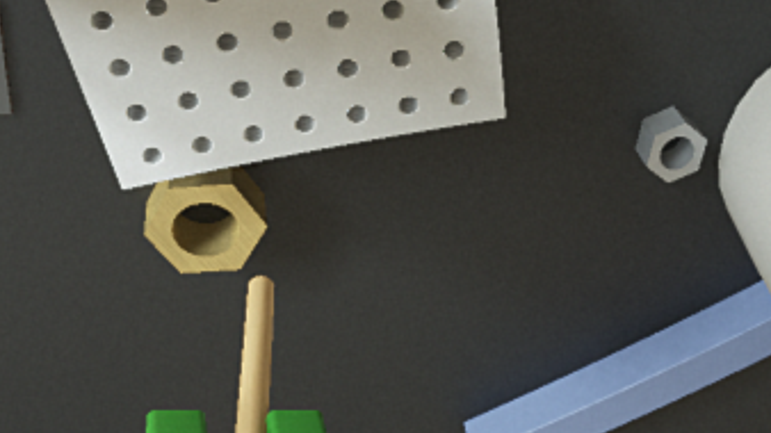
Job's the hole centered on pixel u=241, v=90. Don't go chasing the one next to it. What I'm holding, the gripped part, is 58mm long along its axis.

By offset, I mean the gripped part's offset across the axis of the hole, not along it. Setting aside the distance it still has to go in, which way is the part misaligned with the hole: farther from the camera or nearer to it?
Nearer
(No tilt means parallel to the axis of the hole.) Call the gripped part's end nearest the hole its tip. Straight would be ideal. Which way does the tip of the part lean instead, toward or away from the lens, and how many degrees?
Away from the lens, 7°
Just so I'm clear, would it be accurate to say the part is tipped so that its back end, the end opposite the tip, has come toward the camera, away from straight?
Yes
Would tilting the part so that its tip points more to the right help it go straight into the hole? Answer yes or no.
no
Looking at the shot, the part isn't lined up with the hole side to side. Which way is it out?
Right
